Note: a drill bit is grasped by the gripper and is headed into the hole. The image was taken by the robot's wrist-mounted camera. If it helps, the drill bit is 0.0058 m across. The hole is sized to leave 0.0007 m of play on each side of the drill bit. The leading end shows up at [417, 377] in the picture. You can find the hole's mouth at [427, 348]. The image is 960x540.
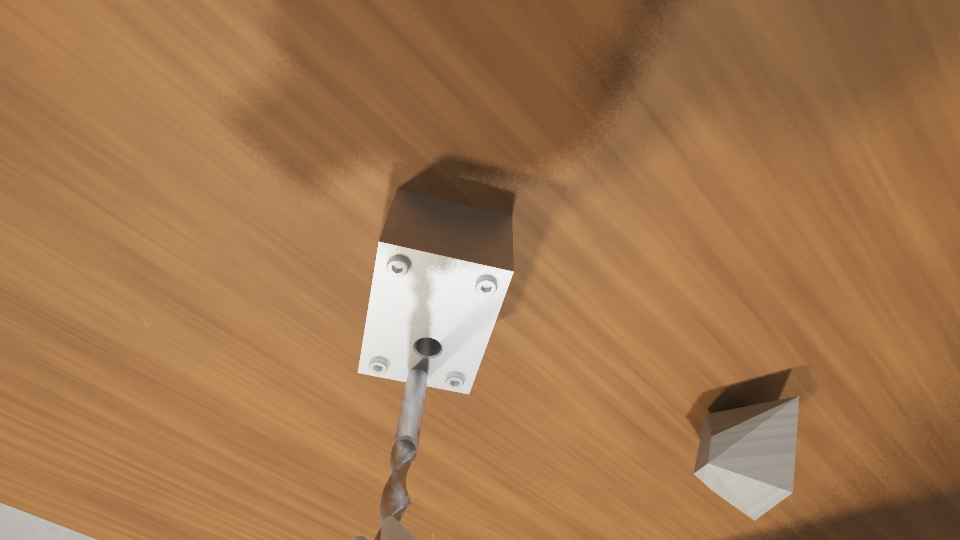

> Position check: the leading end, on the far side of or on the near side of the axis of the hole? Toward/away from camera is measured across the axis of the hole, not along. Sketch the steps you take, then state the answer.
Leading end at [417, 377], hole at [427, 348]
Gap along the axis ≈ 1.0 mm
Pushed straight in, it lands at [418, 374]
Its miss has a component of 27.5 px to the far side
Scale that way ≈ 2.45 px/mm
Offset = 27.5 / 2.45 = 11.2 mm
=> far side

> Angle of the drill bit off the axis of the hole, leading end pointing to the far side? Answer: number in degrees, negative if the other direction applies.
21
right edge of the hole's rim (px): [440, 350]
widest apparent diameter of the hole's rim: 26 px
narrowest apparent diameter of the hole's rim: 18 px
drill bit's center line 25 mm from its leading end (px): [409, 426]
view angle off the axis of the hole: 46°
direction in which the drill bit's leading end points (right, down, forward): [-0.03, -0.27, 0.96]
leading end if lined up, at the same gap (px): [427, 350]
